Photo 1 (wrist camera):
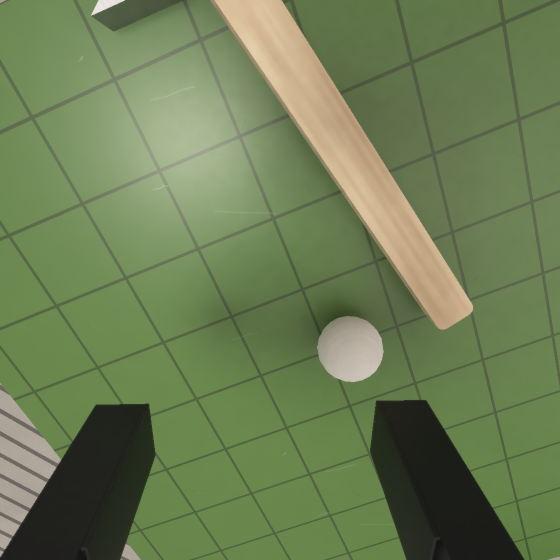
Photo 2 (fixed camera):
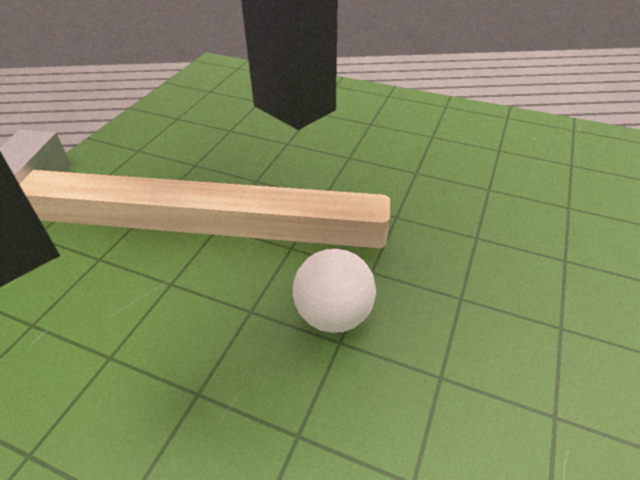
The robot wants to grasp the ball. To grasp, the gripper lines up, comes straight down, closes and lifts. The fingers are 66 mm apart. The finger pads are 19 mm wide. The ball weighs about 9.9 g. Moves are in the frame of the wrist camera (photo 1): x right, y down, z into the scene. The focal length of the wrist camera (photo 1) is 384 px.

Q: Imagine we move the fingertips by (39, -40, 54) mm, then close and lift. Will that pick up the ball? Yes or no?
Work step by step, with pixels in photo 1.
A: Open fingertips: (282, 291) and (430, 291)
Their height above the table: 25 mm
Way in: clear.
Between the pads: nothing. They close 11 mm to the side of it.
Answer: No

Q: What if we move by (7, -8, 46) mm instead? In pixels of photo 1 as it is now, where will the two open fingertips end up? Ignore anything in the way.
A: (206, 368) and (363, 366)

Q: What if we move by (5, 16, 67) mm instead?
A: (210, 407) and (349, 405)
